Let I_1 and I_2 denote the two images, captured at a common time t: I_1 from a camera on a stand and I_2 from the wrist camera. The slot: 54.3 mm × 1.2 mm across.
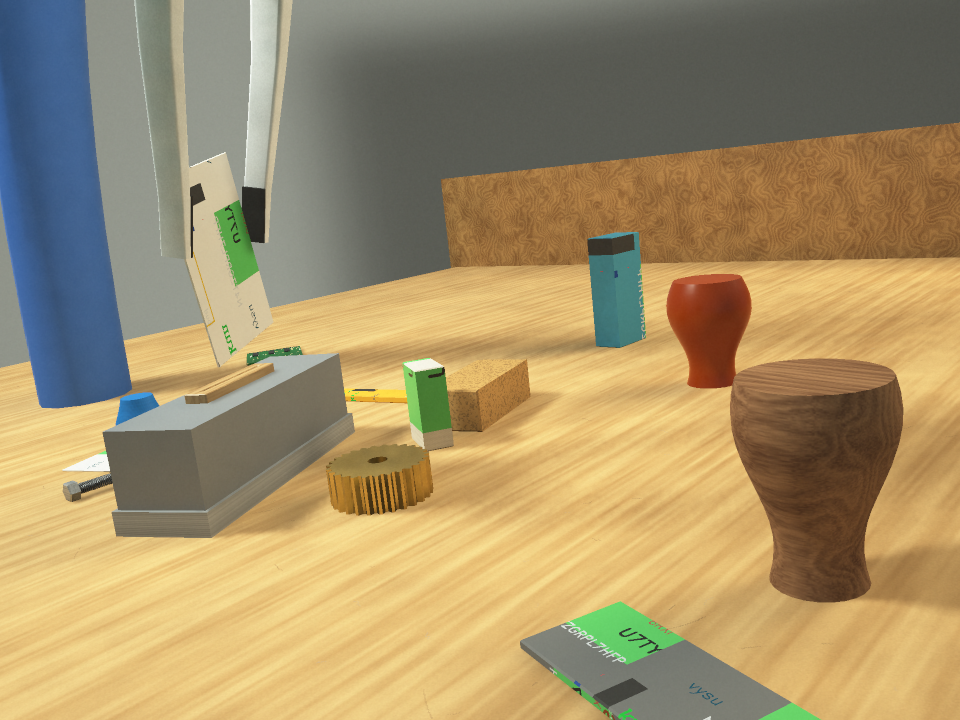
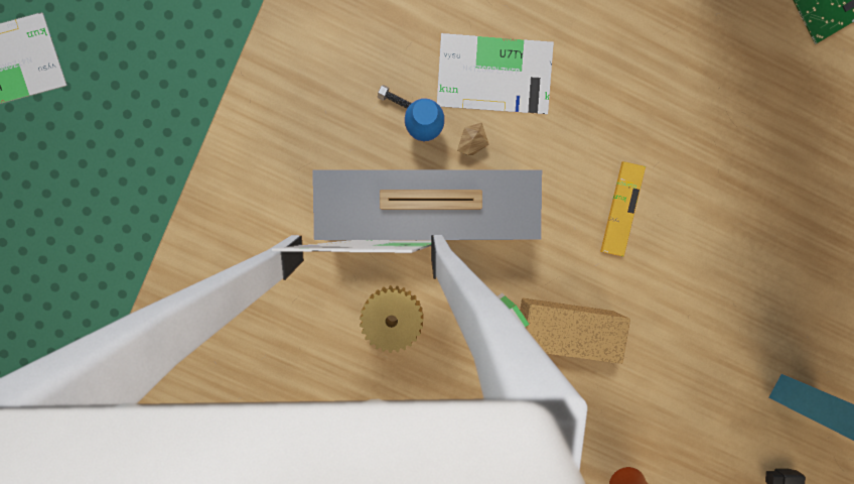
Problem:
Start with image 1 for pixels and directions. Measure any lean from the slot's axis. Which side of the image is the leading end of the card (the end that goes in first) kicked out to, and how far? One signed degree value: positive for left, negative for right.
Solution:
-7°
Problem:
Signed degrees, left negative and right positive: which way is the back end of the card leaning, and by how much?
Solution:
-7°
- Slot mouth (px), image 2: (431, 199)
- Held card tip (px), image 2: (397, 241)
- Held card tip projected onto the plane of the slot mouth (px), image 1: (254, 386)
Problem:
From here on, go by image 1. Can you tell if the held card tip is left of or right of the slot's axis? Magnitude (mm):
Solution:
Right, 10.1 mm
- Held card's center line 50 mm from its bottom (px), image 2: (370, 245)
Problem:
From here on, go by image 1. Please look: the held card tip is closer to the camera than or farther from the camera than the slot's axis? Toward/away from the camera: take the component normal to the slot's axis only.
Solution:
Closer
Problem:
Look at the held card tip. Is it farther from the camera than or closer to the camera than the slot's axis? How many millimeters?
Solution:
Closer, 31.0 mm
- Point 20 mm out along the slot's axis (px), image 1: (224, 339)
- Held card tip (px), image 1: (247, 343)
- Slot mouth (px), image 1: (231, 377)
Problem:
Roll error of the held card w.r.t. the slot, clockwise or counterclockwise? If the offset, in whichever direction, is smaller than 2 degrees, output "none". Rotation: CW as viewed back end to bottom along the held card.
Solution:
none
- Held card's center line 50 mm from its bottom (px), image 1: (217, 243)
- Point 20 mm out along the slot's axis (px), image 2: (432, 197)
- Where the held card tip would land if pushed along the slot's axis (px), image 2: (399, 239)
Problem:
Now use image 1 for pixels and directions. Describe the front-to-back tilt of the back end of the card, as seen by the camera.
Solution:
Leaning toward the camera
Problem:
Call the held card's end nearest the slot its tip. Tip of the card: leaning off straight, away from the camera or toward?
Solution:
Away
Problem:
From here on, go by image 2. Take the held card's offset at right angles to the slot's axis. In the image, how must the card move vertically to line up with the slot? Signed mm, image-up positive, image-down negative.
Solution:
+25.3 mm
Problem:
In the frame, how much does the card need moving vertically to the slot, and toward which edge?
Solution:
25.3 mm, toward the top edge
